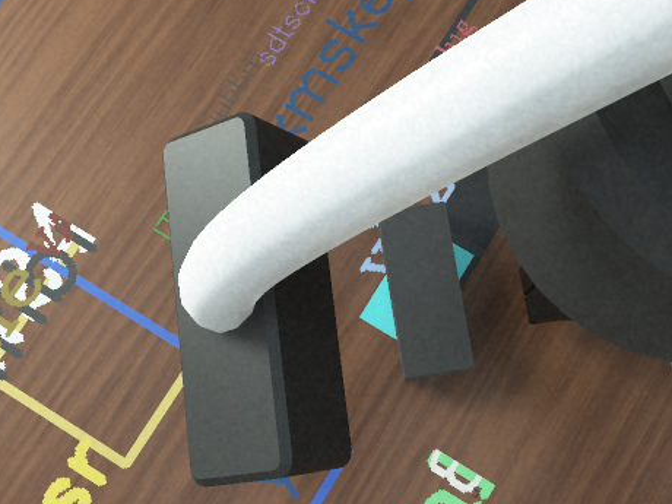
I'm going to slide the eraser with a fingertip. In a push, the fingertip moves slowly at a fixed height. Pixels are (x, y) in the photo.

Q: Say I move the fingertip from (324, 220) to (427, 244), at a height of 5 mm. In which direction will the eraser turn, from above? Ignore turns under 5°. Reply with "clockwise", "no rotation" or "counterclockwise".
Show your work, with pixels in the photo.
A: In the photo, it goes mostly right.
The center of mass is at (424, 291).
The push's line passes above the center of mass.
Pushing right, above the center of mass, turns it clockwise.
Answer: clockwise
